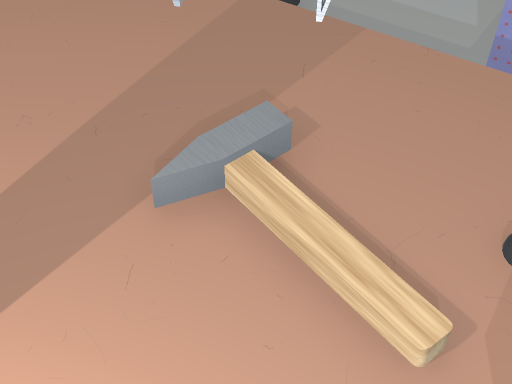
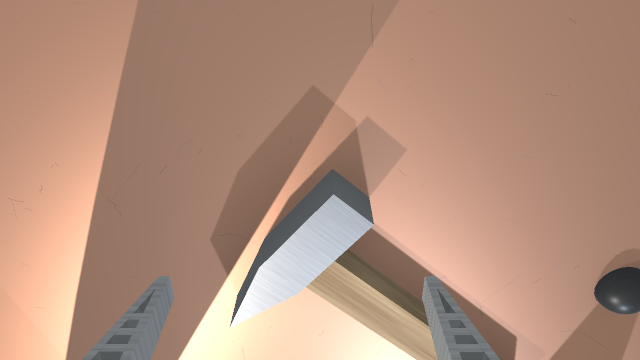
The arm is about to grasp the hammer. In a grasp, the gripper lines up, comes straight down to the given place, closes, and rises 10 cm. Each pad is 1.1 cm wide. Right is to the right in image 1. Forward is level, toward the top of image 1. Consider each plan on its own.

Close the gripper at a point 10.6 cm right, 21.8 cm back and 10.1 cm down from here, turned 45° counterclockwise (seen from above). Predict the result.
It swings in the fingers, since they grip too far from its center of mass.

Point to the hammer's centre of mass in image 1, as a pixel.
[239, 159]

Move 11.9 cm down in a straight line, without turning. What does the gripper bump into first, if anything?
The table

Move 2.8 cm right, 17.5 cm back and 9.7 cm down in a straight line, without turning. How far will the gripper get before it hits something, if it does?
About 17.9 cm
